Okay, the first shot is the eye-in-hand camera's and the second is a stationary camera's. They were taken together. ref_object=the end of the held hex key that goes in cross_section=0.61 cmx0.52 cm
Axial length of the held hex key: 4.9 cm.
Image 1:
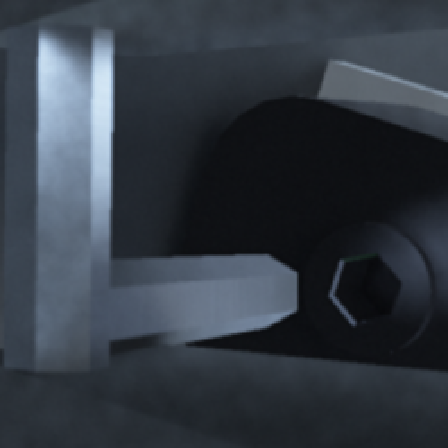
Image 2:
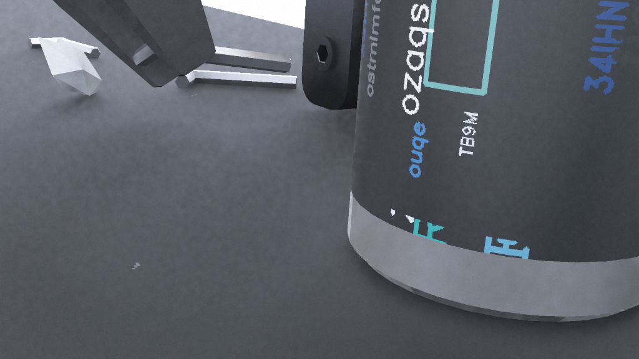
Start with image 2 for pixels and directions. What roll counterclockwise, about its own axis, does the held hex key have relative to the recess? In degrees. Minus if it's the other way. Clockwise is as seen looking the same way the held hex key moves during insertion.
19
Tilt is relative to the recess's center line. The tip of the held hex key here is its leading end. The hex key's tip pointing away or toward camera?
toward
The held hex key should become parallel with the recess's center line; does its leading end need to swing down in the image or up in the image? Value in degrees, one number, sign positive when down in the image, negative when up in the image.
-8
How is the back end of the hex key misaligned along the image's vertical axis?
Tilted up
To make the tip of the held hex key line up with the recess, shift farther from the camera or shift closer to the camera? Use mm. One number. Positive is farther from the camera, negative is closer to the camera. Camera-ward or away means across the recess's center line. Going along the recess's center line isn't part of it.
-0.3
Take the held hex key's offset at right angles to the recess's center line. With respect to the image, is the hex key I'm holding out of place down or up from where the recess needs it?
down
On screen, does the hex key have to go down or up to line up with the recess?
Up
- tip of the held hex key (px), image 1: x=267, y=290
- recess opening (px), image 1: x=365, y=289
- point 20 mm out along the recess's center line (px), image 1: x=279, y=308
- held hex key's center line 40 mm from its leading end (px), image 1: x=97, y=309
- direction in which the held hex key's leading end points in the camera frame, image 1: [0.37, 0.01, 0.93]
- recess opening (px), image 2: x=322, y=53
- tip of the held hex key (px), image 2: x=288, y=64
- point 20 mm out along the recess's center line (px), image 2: x=273, y=54
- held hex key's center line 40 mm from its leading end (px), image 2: x=175, y=50
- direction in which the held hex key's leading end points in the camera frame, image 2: [0.86, 0.03, 0.51]
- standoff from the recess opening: 14.3 mm
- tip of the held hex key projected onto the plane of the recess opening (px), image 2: x=322, y=63
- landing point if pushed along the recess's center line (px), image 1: x=329, y=278
